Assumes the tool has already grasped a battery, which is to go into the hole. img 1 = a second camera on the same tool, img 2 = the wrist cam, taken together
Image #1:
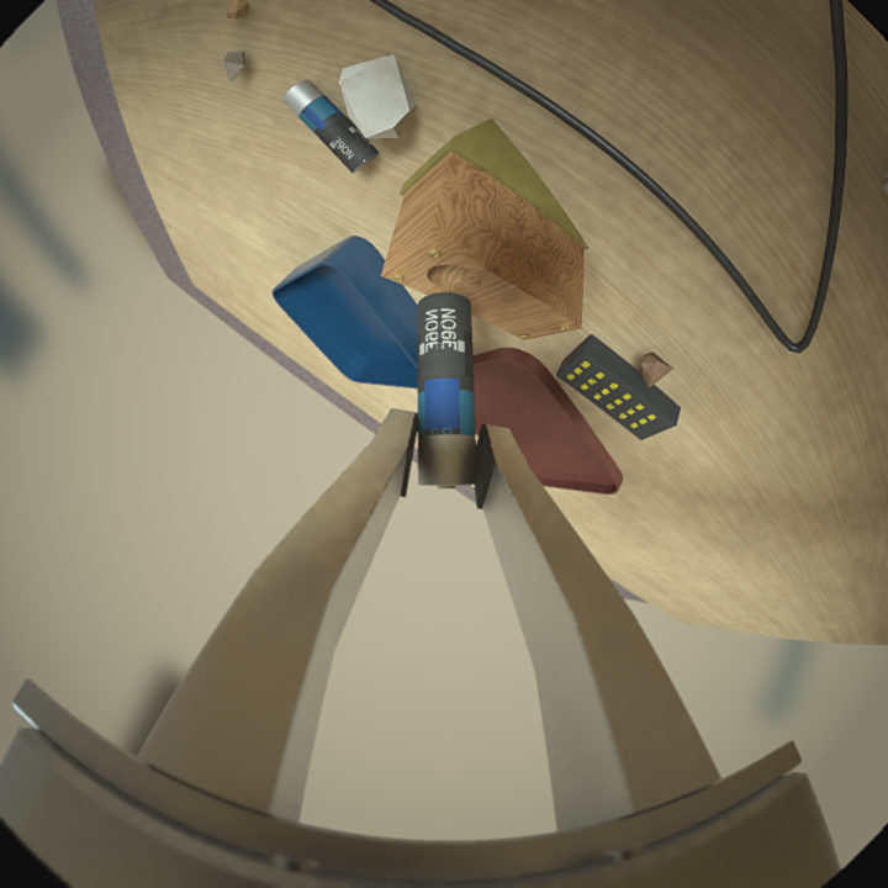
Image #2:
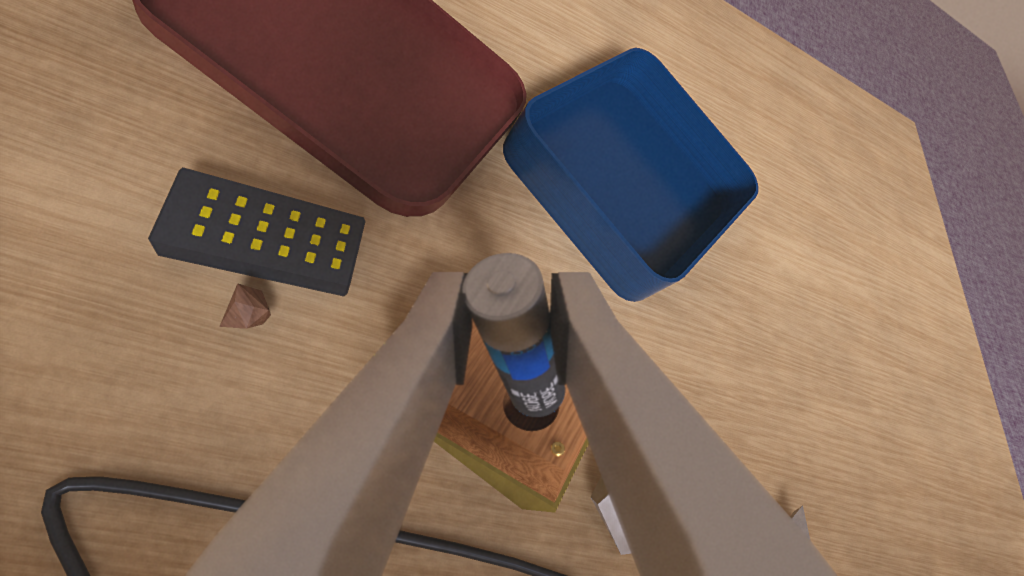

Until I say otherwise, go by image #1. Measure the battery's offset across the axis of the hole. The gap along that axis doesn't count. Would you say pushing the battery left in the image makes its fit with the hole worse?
Yes
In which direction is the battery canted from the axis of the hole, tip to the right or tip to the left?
Left
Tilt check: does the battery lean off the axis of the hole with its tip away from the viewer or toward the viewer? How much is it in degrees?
3 degrees away
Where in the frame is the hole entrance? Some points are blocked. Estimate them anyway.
(454, 279)
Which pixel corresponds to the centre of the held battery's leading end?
(444, 304)
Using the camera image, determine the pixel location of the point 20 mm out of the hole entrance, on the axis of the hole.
(445, 323)
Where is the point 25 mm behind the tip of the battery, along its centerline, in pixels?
(445, 363)
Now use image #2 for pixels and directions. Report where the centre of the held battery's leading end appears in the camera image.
(537, 390)
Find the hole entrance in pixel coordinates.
(531, 403)
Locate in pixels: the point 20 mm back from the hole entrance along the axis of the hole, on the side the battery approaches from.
(533, 380)
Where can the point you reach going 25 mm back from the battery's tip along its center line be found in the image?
(527, 361)
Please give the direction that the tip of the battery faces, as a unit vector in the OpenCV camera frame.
[0.18, 0.55, 0.81]
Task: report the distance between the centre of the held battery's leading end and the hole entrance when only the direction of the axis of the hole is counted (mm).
12.0
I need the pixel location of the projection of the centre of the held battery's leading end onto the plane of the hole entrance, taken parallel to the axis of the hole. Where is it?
(536, 403)
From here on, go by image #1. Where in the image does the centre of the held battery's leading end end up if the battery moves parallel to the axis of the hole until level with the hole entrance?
(449, 278)
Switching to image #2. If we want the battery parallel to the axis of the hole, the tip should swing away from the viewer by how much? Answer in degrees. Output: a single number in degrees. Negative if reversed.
-4
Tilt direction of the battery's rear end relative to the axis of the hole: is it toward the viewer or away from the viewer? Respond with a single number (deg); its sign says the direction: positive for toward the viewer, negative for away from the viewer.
4
